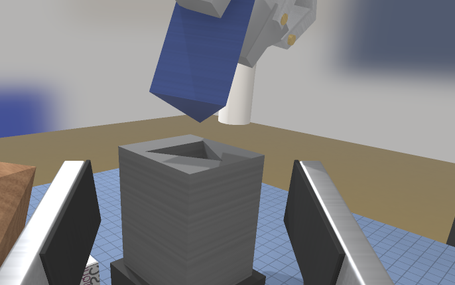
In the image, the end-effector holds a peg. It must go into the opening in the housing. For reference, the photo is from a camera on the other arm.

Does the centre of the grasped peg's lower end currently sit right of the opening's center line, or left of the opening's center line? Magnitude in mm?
0 mm
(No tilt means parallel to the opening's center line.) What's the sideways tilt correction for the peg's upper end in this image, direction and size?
Left, 14°
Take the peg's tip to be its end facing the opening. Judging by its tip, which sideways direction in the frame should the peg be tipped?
Right
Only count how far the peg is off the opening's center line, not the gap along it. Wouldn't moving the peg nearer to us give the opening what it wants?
No
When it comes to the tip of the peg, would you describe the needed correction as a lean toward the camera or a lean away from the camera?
Away
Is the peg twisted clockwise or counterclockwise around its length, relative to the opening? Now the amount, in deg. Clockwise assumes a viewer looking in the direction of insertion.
1 degree counterclockwise
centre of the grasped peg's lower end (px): [191, 107]
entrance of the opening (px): [190, 150]
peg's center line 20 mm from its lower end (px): [205, 59]
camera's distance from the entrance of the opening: 14.8 cm
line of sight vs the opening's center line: 75 degrees
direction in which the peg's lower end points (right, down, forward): [-0.27, 0.96, -0.10]
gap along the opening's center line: 18 mm
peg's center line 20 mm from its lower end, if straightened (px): [193, 51]
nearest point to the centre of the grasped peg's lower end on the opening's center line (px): [191, 106]
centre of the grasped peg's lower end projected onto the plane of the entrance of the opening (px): [190, 152]
